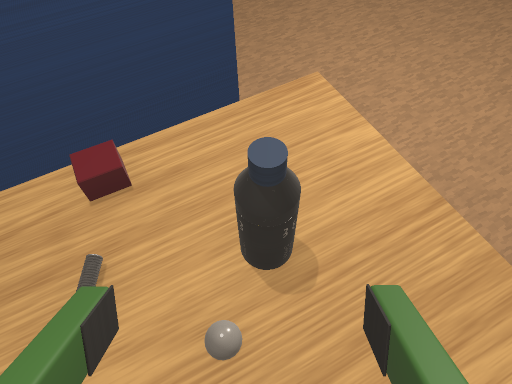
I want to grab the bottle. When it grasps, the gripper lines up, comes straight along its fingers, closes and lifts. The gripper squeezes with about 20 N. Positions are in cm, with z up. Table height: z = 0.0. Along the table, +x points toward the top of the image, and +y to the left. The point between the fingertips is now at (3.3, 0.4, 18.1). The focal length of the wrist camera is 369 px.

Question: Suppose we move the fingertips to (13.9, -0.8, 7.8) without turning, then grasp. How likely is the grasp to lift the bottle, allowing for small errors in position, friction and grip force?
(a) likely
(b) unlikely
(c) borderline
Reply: a

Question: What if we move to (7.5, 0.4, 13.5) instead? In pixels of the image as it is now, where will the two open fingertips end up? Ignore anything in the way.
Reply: (156, 261) and (335, 261)

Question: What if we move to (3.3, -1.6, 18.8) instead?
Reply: (158, 301) and (417, 300)
